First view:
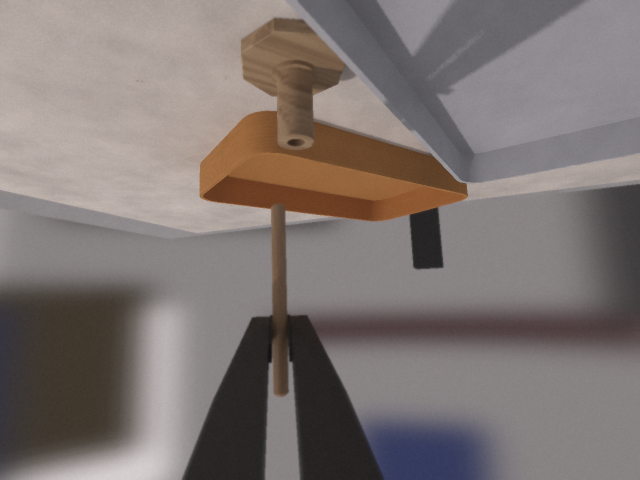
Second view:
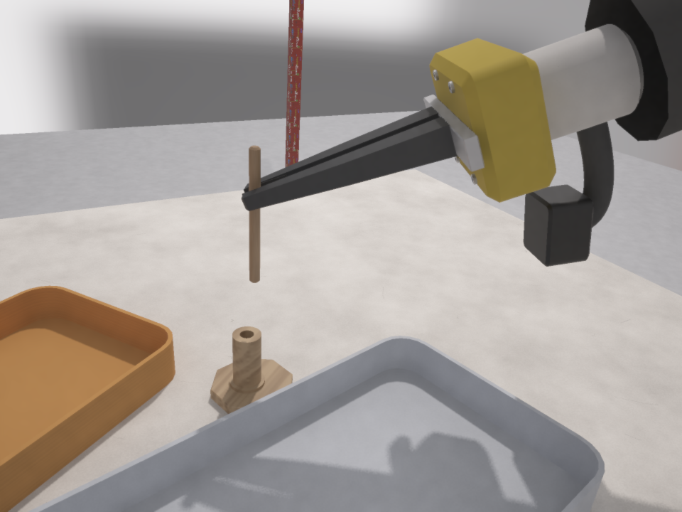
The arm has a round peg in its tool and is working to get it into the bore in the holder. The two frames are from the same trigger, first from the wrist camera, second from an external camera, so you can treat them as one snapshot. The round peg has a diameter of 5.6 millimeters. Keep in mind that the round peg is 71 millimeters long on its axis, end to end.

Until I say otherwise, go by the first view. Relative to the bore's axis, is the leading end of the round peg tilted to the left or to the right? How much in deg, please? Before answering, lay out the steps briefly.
Leading end at (278, 204)
50 mm back along its center line: (280, 334)
If it were straight, that would be at (280, 334)
The difference has a component of 0.0 px to the left
At about 2.69 px/mm, that's 0.0 / 2.69 = 0.0 mm
Its tail end leans asin(0.0 / 50) = 0° that way
Answer: 0 degrees

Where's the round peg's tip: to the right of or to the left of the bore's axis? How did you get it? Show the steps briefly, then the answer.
Leading end at (278, 204), bore at (296, 142)
Gap along the axis ≈ 27.6 mm
Pushed straight in, it lands at (277, 139)
Its miss has a component of 18.8 px to the left
Scale that way ≈ 2.42 px/mm
Offset = 18.8 / 2.42 = 7.8 mm
Answer: left

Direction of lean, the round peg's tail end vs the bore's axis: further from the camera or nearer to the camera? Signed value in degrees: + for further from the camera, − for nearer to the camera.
0

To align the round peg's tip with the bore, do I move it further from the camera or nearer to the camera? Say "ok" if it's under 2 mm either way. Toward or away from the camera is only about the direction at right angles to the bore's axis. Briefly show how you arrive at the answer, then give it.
The first view: leading end at (278, 204), bore at (296, 142)
The second view: leading end at (254, 281), bore at (246, 334)
Let g be the gap along the axis, d the offset away from the first view's camera, and s the offset to the right in the first view
s ≈ -7.8 mm
In the first view it looks 23.7 mm out along the axis: 0.91 g + 0.41 d + 0.01 s = 23.7
In the second view it looks 4.1 mm across the axis (right is positive): -1.0 d - 0.08 s = 4.1
Solving: g = 27.7 mm, d = -3.5 mm
Answer: further
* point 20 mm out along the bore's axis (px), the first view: (297, 188)
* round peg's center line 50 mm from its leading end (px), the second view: (254, 190)
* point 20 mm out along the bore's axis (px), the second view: (246, 301)
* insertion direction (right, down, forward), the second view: [-0.07, 0.90, 0.43]
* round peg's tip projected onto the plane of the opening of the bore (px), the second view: (254, 326)
